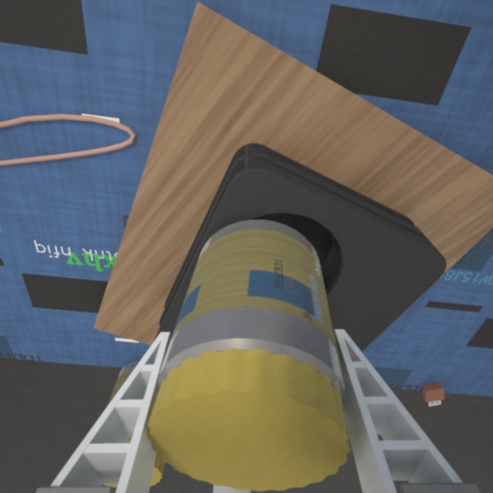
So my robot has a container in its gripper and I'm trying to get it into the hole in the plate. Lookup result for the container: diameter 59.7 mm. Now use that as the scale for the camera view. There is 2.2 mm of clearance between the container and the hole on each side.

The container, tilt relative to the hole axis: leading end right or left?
right
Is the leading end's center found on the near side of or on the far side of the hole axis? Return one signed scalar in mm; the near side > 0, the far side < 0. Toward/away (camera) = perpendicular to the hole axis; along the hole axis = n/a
2
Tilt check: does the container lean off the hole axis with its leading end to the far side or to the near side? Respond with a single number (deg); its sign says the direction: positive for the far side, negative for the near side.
1
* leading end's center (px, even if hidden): (258, 270)
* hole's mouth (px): (278, 269)
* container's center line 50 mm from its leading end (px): (252, 354)
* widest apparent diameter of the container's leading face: 112 px
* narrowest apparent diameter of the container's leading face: 89 px
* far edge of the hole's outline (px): (281, 314)
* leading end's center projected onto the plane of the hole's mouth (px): (258, 267)
